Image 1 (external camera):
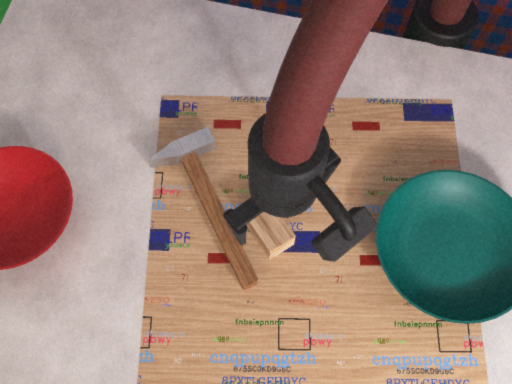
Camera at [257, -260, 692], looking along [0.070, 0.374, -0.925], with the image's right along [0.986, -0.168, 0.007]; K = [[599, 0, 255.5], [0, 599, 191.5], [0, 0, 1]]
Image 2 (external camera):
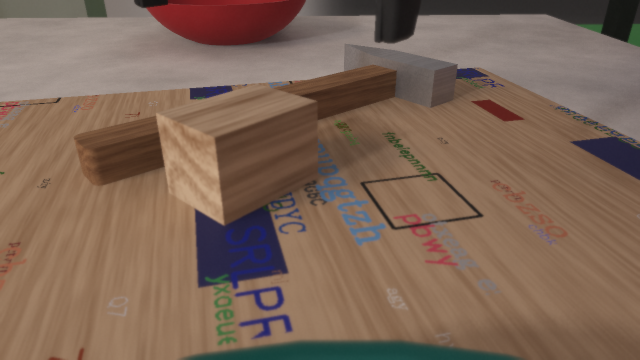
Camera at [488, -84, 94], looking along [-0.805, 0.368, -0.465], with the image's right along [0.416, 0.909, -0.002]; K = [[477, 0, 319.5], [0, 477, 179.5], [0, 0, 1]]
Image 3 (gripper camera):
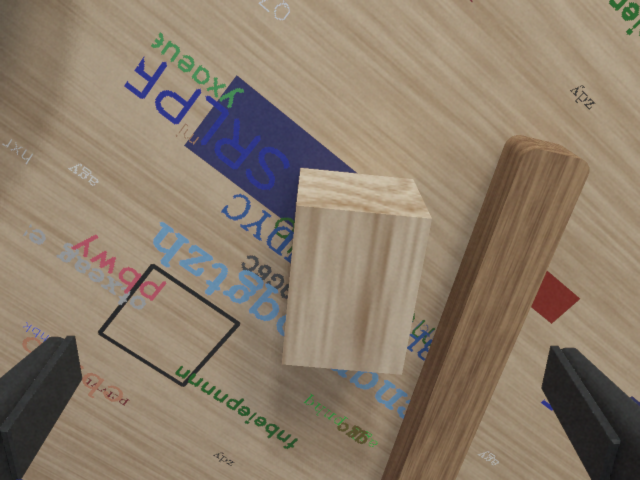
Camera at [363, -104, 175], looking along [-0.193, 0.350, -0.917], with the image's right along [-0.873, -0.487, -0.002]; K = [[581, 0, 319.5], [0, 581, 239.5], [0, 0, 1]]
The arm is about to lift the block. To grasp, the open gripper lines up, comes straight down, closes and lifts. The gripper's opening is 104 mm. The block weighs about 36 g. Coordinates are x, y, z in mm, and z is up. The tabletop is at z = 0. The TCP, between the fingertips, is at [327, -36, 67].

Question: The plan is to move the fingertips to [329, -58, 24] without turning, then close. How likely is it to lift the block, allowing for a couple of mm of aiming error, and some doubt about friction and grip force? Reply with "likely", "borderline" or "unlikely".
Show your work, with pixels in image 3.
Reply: Open fingertips: [162, 205] and [536, 213]
Their height above the table: 24 mm
Way in: clear.
The fingers overlap it by 10 mm from their tips.
Width at the pads: 35 mm
Once gripped, the pads press on it head-on.
Weight: about 36 g
Center of mass: [349, 268], 22 mm horizontally from the middle of where it's gripped
The pads can hold that.
Answer: likely
